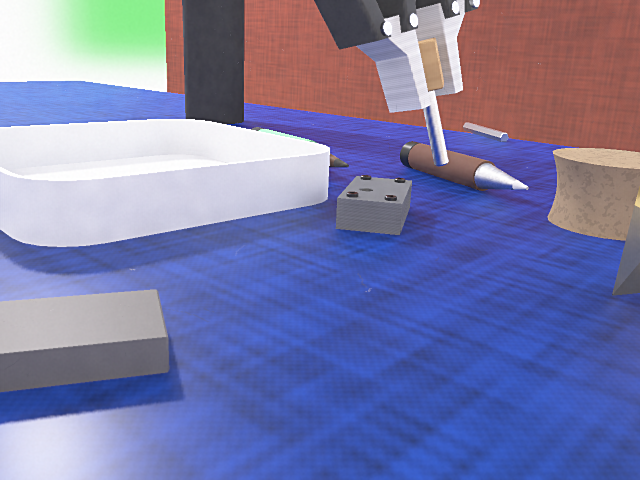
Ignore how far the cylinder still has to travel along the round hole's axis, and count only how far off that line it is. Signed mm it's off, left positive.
-30.9 mm
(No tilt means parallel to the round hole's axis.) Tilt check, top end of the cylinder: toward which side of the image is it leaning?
Left
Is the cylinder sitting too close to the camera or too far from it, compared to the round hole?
Too close
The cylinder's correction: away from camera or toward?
Away from the camera.
